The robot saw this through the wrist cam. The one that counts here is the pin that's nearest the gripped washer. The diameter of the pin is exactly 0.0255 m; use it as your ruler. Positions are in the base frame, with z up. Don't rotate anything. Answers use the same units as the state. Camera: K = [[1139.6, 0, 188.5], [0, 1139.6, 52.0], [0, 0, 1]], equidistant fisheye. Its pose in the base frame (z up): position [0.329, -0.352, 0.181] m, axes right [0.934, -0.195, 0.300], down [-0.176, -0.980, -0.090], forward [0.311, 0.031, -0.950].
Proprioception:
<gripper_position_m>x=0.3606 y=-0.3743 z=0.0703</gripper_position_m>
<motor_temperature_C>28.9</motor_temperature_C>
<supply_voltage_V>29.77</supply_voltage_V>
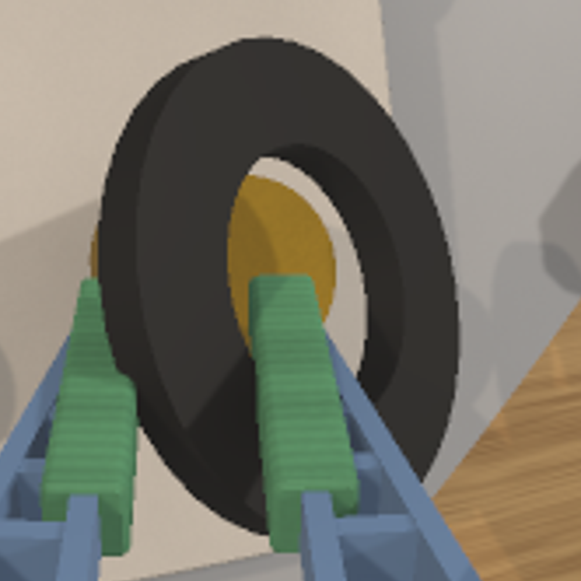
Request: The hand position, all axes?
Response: x=0.3606 y=-0.3743 z=0.0703

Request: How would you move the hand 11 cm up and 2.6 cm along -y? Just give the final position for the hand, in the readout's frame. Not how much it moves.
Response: x=0.3606 y=-0.4003 z=0.1803

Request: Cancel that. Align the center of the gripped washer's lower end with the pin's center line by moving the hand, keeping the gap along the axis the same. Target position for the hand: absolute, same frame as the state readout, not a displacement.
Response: x=0.3645 y=-0.3764 z=0.0703
